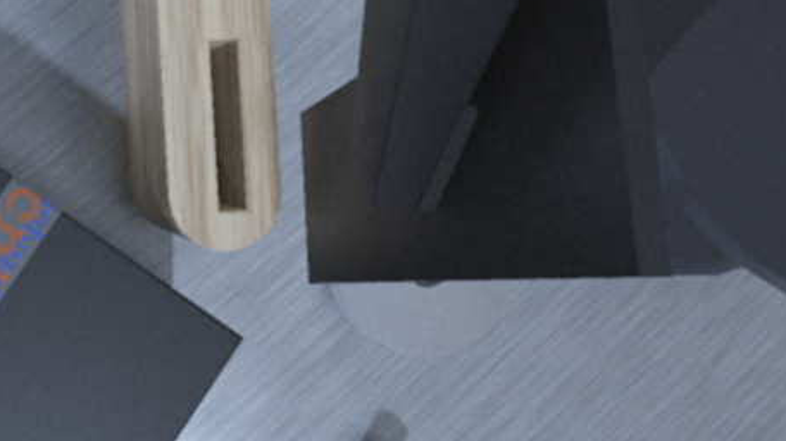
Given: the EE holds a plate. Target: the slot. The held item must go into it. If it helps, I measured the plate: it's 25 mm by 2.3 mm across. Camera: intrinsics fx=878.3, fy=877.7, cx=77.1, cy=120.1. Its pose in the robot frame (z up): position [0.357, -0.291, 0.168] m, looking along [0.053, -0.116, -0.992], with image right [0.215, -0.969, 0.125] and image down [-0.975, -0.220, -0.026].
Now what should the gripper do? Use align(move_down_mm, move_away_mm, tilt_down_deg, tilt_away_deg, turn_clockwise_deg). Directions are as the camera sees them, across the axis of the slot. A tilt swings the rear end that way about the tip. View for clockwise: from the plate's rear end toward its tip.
align(-10.2, -9.4, 9, 4, -4)
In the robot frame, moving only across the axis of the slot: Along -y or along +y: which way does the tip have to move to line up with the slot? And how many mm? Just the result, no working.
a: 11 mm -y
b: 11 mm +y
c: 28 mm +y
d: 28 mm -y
b
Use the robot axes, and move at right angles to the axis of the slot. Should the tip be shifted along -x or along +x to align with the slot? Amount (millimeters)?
9 mm +x
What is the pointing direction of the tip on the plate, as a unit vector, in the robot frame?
[-0.15, -0.10, -0.98]
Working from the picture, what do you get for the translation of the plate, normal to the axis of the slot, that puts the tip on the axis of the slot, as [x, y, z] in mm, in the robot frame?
[8.5, 10.9, 0.0]
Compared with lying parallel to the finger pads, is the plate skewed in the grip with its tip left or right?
Left
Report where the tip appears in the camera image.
x=311, y=197
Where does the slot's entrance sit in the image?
x=228, y=125
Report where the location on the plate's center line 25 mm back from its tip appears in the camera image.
x=379, y=175
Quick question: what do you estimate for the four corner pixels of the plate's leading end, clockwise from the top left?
x=299, y=113, x=314, y=113, x=323, y=283, x=307, y=283
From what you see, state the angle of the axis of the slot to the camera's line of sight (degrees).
17
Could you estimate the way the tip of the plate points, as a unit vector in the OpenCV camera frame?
[-0.06, 0.19, 0.98]
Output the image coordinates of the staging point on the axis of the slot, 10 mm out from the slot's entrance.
x=248, y=124
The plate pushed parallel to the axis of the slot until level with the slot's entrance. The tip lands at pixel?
x=282, y=192
